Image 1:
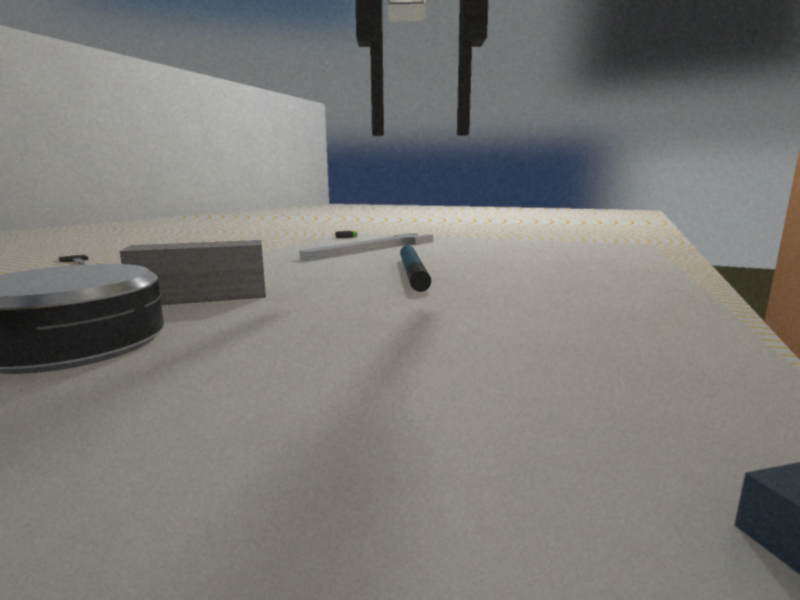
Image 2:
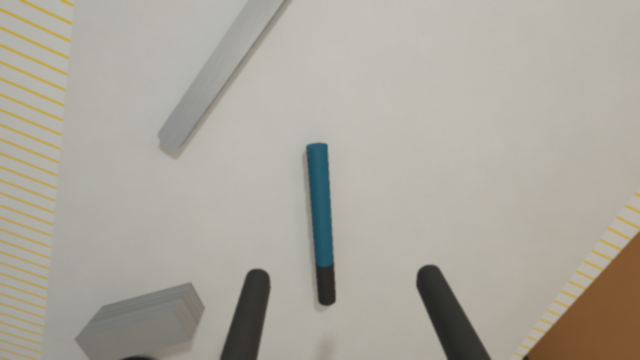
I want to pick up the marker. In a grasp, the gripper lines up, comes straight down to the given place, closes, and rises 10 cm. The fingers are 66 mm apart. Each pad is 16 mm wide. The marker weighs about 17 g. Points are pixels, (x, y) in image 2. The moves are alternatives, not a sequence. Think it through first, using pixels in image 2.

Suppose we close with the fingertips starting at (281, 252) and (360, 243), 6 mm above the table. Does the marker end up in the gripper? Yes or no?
Way in: clear.
The fingers overlap it by 10 mm from their tips.
Width at the pads: 16 mm
Once gripped, the pads press on it about 5° from head-on.
Weight: about 17 g
Center of mass: (322, 229), 18 mm horizontally from the middle of where it's gripped
The pads can hold that.
Answer: Yes

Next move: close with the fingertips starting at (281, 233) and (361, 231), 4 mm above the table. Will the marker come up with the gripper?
Way in: clear.
The fingers overlap it by 12 mm from their tips.
Width at the pads: 15 mm
Once gripped, the pads press on it head-on.
Weight: about 17 g
Center of mass: (322, 229), 4 mm horizontally from the middle of where it's gripped
The pads can hold that.
Answer: Yes
